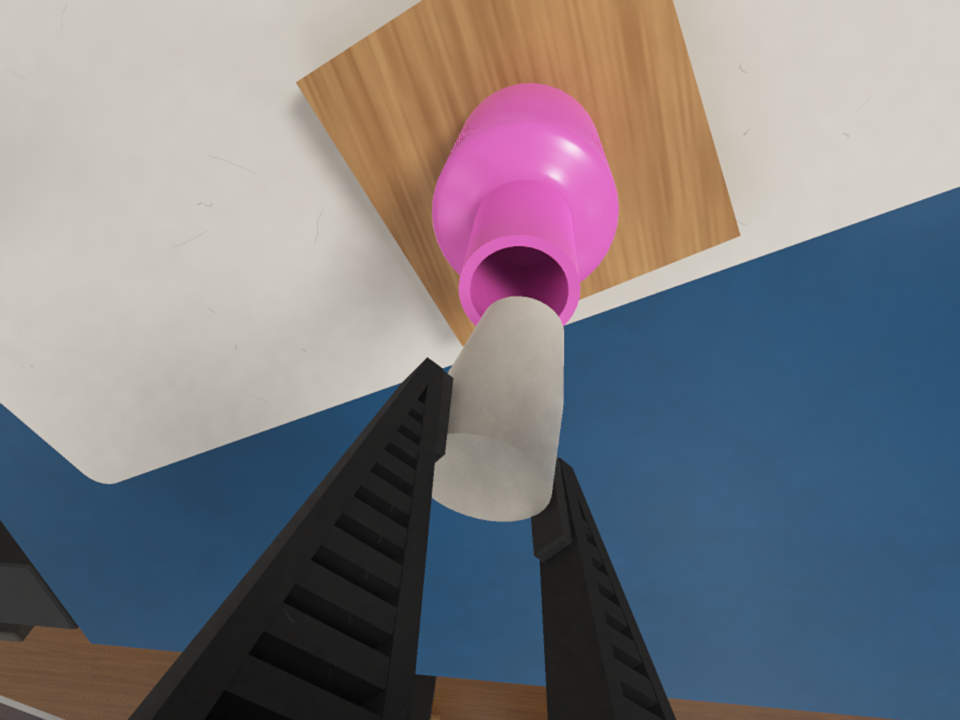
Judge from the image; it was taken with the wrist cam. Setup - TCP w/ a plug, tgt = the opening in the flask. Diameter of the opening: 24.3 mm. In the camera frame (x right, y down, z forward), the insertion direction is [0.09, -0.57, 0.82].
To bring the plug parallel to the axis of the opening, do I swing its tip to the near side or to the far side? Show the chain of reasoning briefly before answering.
Tip at [522, 330]
30 mm back along its center line: [492, 435]
If it were straight, that would be at [517, 419]
The difference has a component of 19.8 px to the far side
At about 4.19 px/mm, that's 19.8 / 4.19 = 4.7 mm
Its tail end leans asin(4.7 / 30) = 9° that way, so its tip points to the near side
Answer: Far side
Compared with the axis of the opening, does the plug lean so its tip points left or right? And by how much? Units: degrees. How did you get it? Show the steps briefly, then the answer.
Tip at [522, 330]
30 mm back along its center line: [492, 435]
If it were straight, that would be at [517, 419]
The difference has a component of 24.9 px left
At about 5.58 px/mm, that's 24.9 / 5.58 = 4.5 mm
Its tail end leans asin(4.5 / 30) = 9° that way, so its tip points right
Answer: 9° right
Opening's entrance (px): [518, 292]
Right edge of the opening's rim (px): [568, 294]
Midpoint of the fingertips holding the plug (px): [492, 425]
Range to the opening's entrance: 14.0 cm
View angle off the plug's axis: 42°
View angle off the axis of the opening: 28°
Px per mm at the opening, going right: 4.1
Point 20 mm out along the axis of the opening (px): [516, 335]
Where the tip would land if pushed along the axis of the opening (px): [524, 291]
